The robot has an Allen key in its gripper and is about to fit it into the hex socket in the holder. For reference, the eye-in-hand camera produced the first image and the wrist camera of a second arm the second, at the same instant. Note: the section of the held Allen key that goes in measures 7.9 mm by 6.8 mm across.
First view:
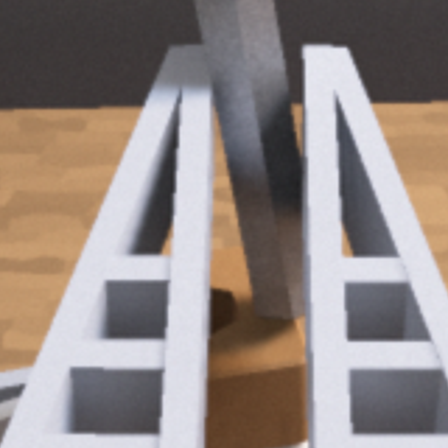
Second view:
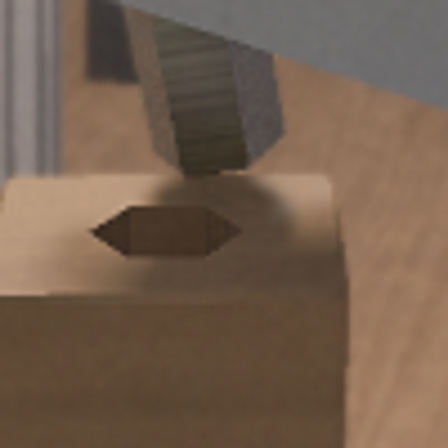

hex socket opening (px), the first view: (199, 310)
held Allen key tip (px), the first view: (289, 303)
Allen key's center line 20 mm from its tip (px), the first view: (254, 116)
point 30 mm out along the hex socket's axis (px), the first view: (181, 43)
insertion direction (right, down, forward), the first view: [0.03, 0.85, 0.52]
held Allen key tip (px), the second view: (221, 150)
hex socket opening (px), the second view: (166, 231)
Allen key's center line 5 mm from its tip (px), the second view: (205, 71)
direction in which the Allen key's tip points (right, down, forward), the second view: [0.19, 0.79, 0.58]
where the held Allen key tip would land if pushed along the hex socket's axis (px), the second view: (221, 177)
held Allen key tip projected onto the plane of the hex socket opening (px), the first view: (289, 316)
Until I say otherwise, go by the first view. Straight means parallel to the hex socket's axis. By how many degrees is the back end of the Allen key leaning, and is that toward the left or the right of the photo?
7.5°, toward the left.
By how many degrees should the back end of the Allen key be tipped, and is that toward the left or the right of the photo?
7.5°, toward the right.
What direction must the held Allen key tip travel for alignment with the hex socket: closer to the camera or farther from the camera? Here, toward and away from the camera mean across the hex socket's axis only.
farther
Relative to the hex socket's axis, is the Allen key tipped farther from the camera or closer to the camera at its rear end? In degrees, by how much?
9.1 deg farther
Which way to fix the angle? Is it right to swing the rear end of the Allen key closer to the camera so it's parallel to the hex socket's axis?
yes
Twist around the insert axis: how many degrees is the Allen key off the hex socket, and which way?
4.5°, clockwise
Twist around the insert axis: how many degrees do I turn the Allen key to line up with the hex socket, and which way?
4.5°, counterclockwise
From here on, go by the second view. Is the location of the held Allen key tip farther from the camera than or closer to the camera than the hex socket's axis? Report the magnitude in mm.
8.5 mm farther
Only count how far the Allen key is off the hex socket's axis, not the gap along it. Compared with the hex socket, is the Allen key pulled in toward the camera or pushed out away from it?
Pushed out
